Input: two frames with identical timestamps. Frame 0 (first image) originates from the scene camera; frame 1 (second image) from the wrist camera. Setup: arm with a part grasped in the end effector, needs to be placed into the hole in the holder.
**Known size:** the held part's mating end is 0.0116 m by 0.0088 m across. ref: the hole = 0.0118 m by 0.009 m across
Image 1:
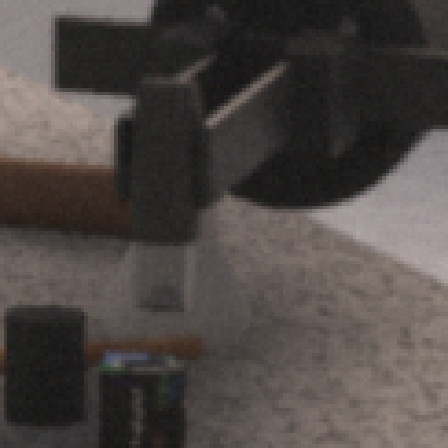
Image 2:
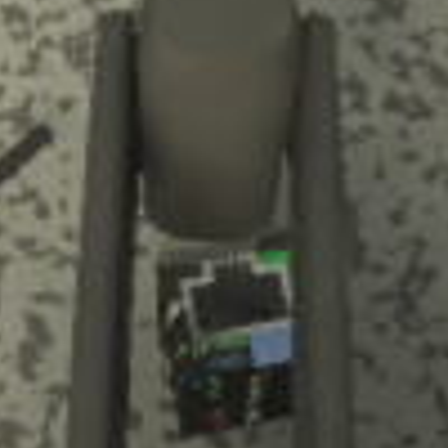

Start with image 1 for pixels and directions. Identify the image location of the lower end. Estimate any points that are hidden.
[163, 307]

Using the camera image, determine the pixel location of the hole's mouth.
[144, 363]

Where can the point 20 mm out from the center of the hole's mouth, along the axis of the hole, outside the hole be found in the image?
[146, 276]

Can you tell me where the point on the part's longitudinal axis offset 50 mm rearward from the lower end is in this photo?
[168, 82]

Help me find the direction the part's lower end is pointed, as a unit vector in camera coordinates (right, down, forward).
[-0.05, 0.97, 0.22]

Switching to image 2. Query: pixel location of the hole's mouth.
[239, 302]

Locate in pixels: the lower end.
[205, 240]

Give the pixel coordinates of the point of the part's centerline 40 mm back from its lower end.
[218, 62]

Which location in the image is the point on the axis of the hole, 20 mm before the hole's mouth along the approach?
[247, 234]

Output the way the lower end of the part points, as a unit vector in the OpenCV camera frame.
[-0.08, 0.44, 0.89]

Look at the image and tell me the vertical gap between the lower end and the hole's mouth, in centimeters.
1.37 cm

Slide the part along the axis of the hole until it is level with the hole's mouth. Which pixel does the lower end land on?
[203, 286]

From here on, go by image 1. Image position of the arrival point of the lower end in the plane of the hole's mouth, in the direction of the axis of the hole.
[161, 367]

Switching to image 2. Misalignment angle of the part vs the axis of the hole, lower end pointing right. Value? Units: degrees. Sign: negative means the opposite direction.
-0.5

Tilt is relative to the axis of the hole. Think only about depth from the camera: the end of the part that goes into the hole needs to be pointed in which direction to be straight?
Toward the camera

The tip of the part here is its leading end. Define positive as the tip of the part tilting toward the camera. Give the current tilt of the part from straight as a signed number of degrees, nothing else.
-1.6

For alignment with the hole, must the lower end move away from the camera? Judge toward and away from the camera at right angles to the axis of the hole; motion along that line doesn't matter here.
No

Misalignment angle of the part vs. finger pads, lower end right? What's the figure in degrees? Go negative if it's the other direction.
-1.5

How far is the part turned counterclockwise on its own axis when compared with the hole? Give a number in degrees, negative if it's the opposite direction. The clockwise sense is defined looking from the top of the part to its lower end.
-12.9

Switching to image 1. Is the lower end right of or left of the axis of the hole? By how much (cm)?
Right, 0.38 cm

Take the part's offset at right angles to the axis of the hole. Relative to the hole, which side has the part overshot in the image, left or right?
Right
